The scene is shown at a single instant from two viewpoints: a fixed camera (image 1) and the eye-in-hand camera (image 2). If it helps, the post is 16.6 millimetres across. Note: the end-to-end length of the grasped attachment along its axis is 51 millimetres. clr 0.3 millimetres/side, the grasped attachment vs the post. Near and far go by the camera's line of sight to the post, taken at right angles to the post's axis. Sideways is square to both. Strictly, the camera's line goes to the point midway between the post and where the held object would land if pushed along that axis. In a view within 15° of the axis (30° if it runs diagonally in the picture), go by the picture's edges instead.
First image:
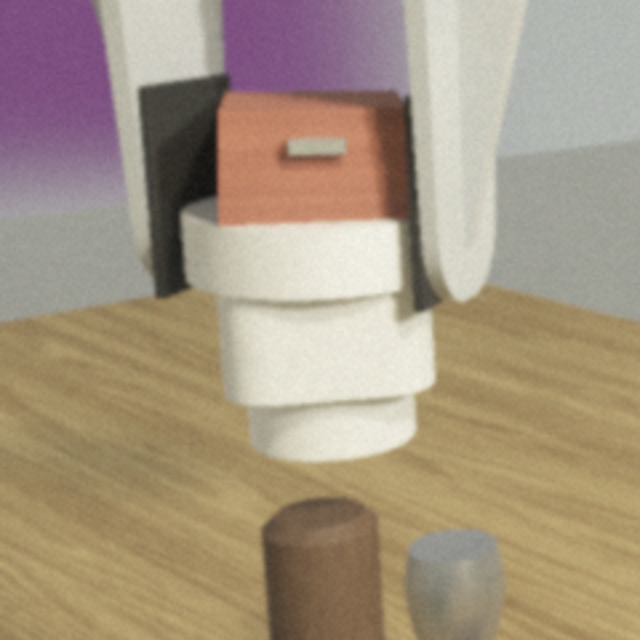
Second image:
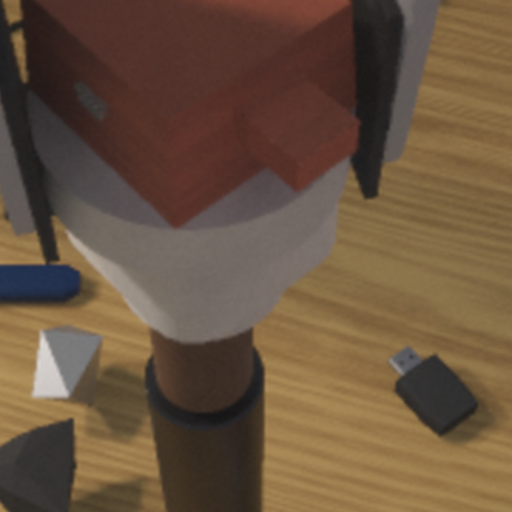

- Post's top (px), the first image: (319, 512)
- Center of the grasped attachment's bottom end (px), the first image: (334, 436)
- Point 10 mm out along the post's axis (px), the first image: (315, 449)
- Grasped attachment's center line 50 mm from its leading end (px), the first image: (314, 106)
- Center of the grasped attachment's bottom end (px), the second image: (203, 268)
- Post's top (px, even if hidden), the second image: (197, 272)
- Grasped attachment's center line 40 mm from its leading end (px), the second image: (190, 67)
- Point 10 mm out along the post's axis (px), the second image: (194, 233)
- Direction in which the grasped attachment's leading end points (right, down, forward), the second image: [-0.02, 0.53, 0.85]
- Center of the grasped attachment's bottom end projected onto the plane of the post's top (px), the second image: (206, 306)
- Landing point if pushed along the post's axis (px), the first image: (338, 497)
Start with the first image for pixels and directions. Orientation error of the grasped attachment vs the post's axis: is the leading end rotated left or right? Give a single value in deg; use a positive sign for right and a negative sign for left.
0
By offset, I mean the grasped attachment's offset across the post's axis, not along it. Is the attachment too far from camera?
Yes
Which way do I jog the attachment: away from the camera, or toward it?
toward
